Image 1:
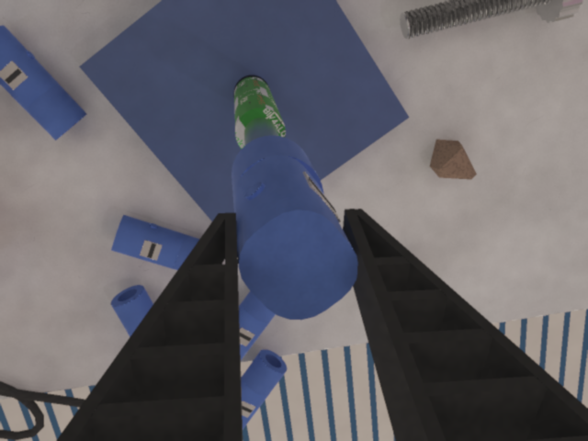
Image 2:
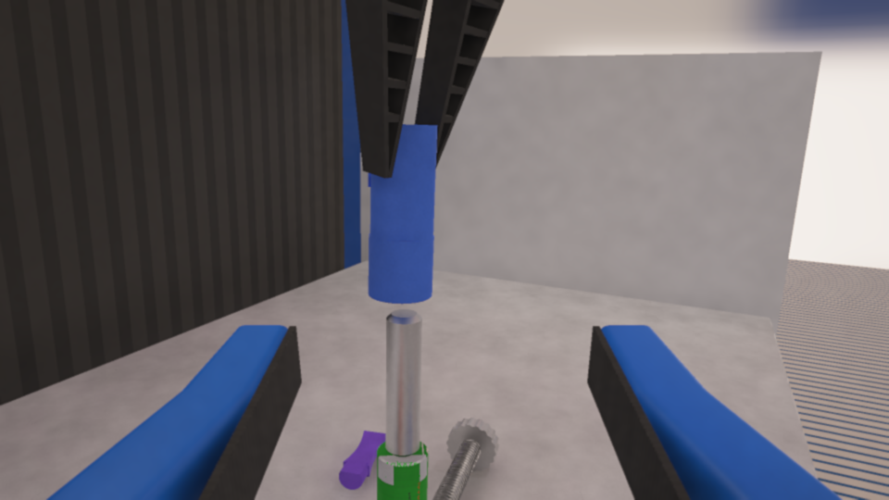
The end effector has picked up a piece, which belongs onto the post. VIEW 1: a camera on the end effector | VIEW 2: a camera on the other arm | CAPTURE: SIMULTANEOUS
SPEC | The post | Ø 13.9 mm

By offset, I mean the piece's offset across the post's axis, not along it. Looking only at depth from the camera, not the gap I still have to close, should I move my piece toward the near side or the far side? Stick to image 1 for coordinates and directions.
Toward the far side.
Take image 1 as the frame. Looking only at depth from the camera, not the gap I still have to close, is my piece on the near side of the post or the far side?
It's on the near side.
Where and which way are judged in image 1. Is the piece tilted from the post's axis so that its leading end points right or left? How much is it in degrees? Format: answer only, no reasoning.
1.2° left
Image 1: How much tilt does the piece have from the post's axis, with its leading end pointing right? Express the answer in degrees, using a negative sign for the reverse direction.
-1.2
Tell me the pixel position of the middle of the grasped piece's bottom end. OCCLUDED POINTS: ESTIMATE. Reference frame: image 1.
(271, 174)
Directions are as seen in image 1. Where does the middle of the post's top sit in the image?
(269, 174)
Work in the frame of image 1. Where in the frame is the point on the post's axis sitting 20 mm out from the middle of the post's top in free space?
(273, 194)
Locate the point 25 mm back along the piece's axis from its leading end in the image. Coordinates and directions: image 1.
(279, 202)
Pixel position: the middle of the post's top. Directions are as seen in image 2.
(404, 313)
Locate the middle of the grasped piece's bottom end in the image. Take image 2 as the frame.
(400, 294)
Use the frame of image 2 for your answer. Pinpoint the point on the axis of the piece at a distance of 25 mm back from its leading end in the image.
(401, 230)
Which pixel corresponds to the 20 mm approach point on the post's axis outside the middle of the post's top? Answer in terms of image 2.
(404, 262)
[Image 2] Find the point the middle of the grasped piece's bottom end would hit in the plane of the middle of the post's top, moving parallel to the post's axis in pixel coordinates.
(400, 312)
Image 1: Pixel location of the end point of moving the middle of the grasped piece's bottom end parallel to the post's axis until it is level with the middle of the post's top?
(270, 168)
